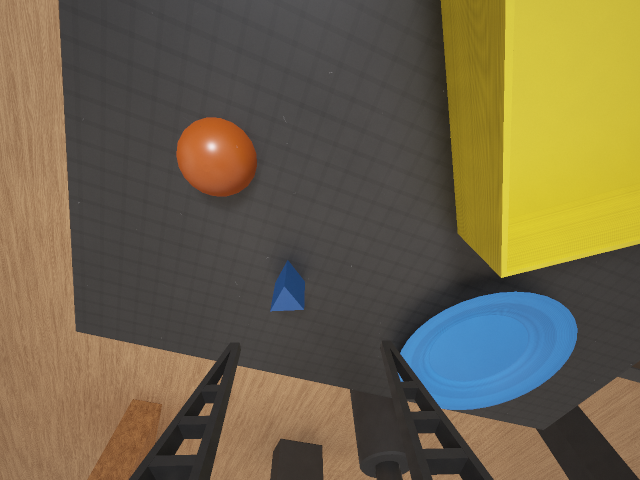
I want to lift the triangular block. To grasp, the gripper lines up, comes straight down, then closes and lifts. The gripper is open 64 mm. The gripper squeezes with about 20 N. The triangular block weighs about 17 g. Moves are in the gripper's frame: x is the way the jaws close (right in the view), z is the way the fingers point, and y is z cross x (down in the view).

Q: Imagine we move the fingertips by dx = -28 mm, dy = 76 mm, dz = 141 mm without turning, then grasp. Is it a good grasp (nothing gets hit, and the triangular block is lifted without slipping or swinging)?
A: Yes.

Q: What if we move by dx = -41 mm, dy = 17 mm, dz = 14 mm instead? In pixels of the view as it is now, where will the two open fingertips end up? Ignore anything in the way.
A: (171, 346) and (294, 345)

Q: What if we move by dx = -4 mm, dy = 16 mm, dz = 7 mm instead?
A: (240, 356) and (366, 354)

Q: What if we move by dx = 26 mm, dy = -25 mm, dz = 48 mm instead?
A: (300, 245) and (413, 244)

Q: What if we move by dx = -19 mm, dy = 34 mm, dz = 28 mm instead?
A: (225, 347) and (332, 346)
